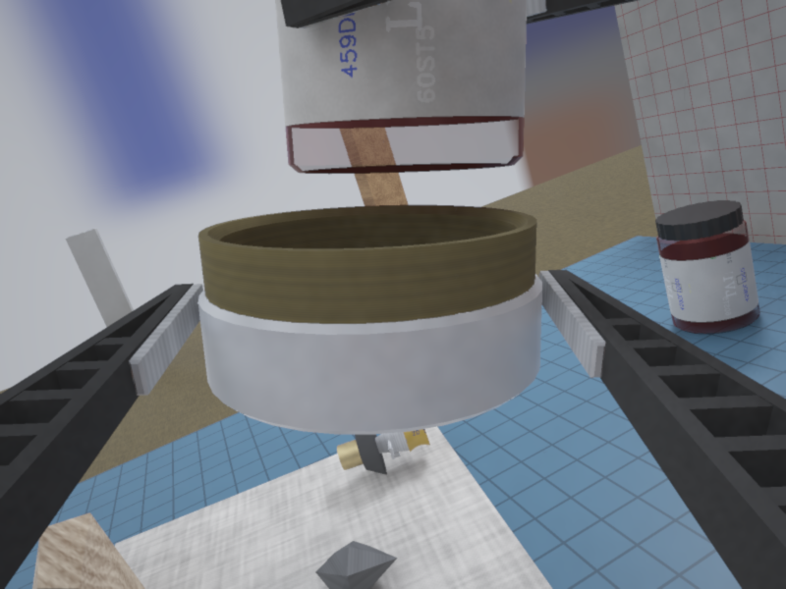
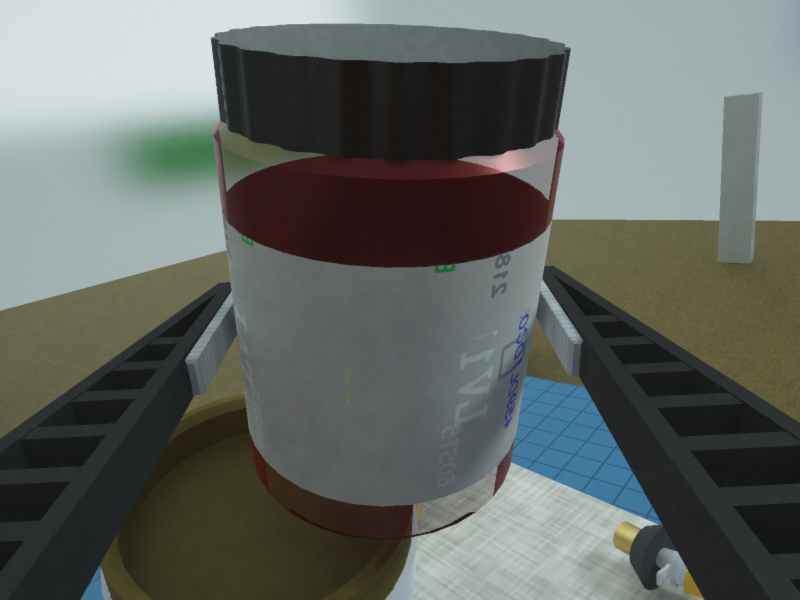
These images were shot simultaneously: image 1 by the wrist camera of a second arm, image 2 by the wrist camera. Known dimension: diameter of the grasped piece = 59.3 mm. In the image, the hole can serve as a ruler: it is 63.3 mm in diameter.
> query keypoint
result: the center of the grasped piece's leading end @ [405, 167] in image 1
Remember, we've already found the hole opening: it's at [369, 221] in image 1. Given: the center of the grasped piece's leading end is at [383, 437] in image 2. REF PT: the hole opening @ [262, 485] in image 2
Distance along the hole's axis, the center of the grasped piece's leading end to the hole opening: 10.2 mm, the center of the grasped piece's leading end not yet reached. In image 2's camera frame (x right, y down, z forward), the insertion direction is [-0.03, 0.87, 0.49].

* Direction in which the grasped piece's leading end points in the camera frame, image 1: [0.03, 0.97, 0.25]
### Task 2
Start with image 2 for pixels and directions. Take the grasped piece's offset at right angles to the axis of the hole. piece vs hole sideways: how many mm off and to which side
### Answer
28.3 mm, right
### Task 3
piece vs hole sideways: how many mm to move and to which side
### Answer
28.3 mm, left
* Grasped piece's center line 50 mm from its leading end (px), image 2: [387, 240]
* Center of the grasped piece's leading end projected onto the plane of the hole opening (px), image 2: [382, 469]
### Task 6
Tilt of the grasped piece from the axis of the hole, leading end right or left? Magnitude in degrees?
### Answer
0.0 degrees
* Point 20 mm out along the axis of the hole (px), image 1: [364, 125]
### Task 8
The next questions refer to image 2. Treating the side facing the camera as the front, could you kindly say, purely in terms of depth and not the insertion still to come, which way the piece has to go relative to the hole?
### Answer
Toward the front
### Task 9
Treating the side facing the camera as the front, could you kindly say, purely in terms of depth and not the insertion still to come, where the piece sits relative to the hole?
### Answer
Behind it
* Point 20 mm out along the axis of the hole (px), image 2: [254, 419]
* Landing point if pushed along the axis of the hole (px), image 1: [406, 207]
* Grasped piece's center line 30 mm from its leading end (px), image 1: [401, 42]
